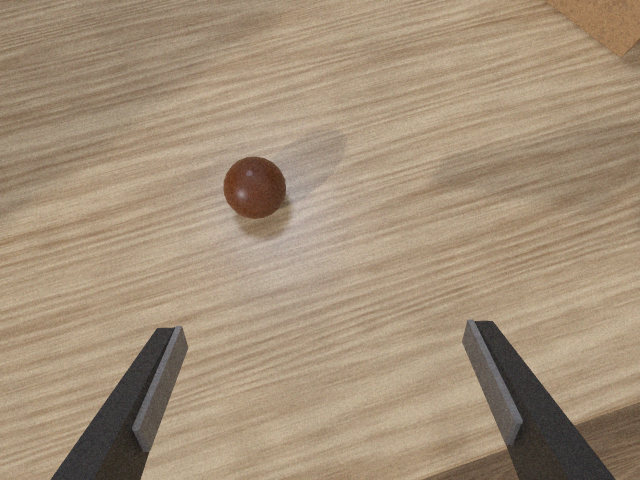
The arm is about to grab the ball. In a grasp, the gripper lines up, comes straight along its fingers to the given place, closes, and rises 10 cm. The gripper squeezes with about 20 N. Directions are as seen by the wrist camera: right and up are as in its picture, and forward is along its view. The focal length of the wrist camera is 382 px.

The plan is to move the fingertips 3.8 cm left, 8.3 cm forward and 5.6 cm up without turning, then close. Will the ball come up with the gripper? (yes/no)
yes

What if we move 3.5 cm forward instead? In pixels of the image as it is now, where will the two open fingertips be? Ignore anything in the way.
(216, 313) and (431, 309)

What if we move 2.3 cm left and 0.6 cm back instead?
(103, 341) and (395, 334)

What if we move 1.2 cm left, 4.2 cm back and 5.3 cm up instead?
(54, 129) and (483, 119)

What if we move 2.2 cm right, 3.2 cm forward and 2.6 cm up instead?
(269, 250) and (489, 245)

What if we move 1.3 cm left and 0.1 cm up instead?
(145, 333) and (423, 327)

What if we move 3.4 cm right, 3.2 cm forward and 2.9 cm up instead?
(299, 241) and (518, 236)
